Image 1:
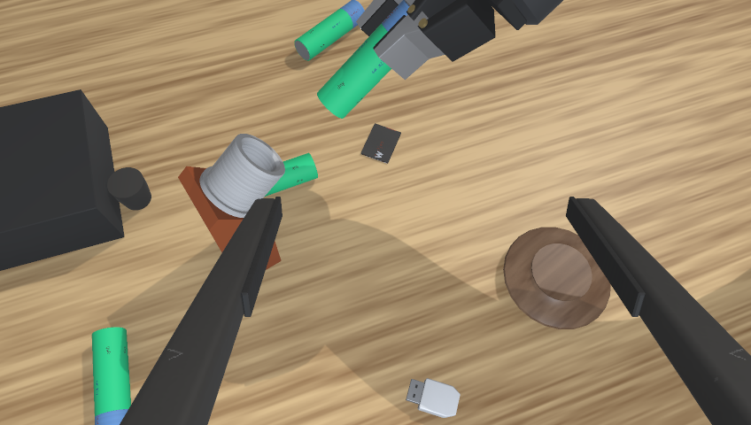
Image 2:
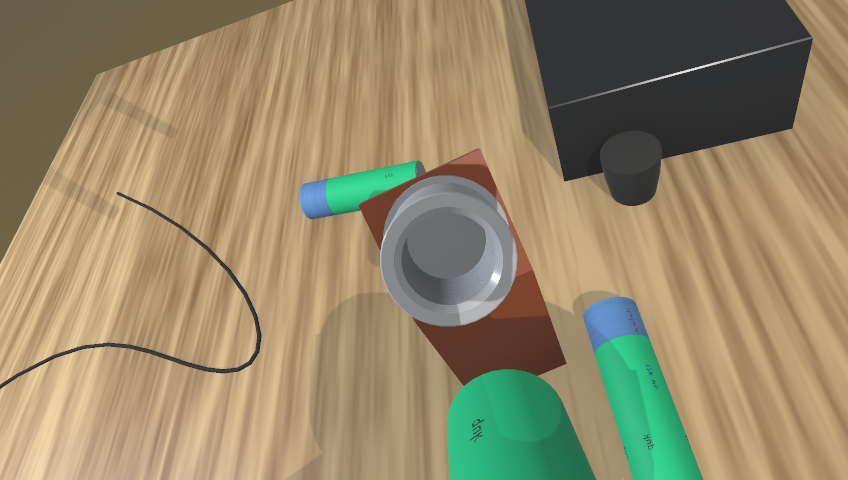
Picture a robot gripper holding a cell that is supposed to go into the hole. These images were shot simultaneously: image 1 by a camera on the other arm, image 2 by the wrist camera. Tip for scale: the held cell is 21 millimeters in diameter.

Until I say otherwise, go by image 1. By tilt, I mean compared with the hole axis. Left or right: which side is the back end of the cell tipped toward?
Right

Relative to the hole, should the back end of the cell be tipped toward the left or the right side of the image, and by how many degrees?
Toward the left side, 3 degrees

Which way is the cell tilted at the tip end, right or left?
Left

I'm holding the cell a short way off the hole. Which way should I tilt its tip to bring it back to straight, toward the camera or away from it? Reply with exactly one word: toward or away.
away

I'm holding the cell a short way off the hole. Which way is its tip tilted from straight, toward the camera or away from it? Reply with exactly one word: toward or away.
toward

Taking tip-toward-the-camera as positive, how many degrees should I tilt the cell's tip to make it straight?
-2 degrees

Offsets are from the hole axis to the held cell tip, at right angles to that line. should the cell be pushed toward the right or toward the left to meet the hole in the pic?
toward the left

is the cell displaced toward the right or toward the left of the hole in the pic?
toward the right

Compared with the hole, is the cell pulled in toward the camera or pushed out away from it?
Pushed out
